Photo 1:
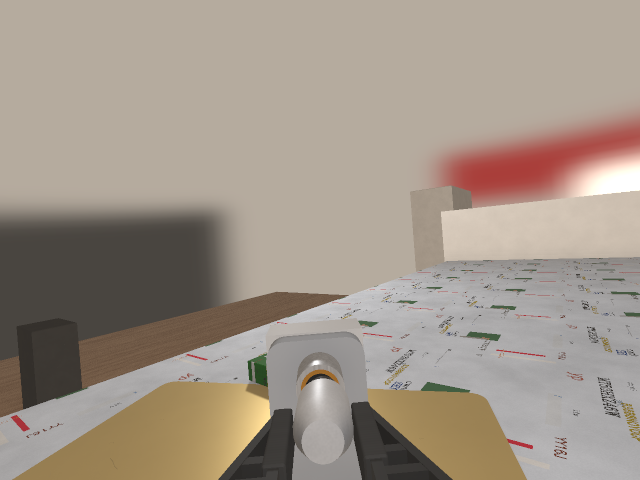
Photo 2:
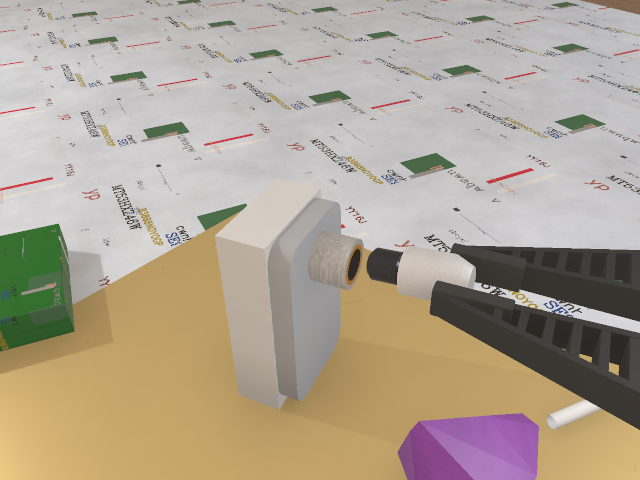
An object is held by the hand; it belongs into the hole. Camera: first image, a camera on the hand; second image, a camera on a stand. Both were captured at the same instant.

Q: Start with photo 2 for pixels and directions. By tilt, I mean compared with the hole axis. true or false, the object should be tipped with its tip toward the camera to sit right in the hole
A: true
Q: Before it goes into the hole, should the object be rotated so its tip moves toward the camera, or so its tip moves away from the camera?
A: It should be rotated so its tip moves toward the camera.
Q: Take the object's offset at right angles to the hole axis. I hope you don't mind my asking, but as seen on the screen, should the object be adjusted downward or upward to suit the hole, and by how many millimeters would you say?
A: Downward, 2.4 mm
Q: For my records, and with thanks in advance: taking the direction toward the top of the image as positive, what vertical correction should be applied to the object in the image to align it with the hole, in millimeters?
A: -2.4 mm
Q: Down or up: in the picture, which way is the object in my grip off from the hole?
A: up
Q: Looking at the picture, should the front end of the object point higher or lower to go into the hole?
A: higher
